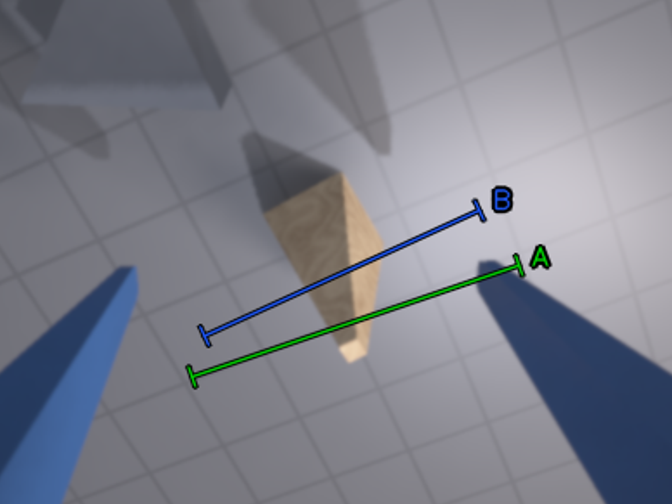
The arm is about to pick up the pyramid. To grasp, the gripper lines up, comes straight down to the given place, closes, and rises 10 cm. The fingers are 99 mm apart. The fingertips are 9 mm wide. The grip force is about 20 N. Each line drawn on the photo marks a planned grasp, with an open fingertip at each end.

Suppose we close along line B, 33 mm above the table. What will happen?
It's held firmly, and lifts cleanly.
